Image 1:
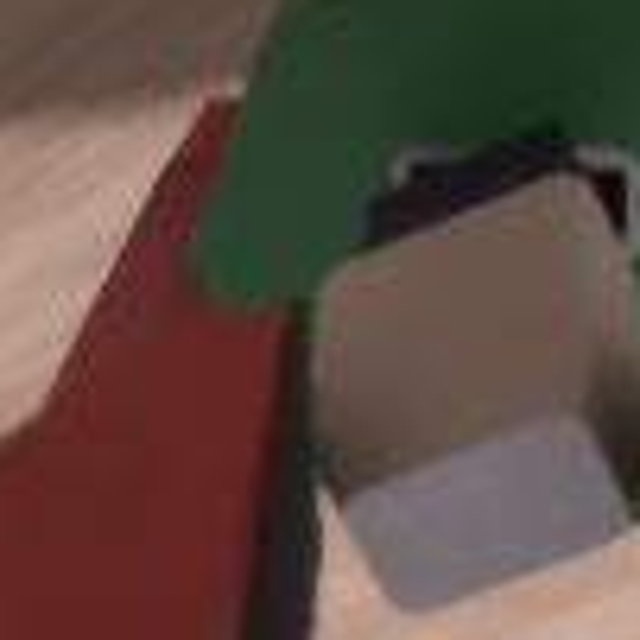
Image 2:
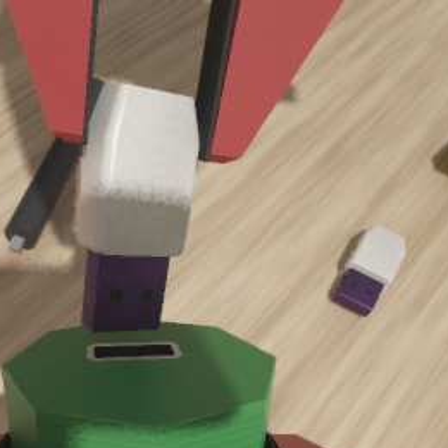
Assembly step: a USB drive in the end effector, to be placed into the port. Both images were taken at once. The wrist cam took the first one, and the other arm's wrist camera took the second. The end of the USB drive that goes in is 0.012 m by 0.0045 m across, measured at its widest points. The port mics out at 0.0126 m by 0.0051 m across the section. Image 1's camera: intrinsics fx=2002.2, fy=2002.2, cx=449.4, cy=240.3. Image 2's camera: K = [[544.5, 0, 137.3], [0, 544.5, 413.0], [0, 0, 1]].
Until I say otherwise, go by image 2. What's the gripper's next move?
Tilt the USB drive's rear end 7.3° left, pivoting on its tip. Turn it 23.4° clockwise, as seen from its rear end. Move the USB drive 2.0 mm right and 2.3 mm closer to the camera. Then push it straight in.

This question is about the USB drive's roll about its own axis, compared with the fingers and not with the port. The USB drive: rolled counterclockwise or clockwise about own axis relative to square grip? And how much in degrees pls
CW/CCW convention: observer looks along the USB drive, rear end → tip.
counterclockwise, 23.4°

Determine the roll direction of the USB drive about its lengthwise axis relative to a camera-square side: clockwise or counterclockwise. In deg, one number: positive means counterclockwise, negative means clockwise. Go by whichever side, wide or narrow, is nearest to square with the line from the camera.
+29.1
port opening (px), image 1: (517, 203)
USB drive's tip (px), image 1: (477, 189)
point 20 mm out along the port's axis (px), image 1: (477, 380)
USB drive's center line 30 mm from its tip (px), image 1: (485, 485)
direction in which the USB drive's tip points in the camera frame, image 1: [0.00, -0.44, 0.90]
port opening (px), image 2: (133, 351)
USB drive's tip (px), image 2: (120, 326)
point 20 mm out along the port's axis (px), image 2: (133, 218)
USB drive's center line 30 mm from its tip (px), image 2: (146, 112)
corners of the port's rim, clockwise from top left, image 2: (93, 346), (170, 344), (175, 356), (94, 358)
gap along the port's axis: 3.3 mm
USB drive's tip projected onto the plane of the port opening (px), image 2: (120, 346)
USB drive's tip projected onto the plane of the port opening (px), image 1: (484, 165)

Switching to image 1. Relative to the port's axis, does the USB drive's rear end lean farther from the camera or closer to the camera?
closer

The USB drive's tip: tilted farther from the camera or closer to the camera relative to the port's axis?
farther
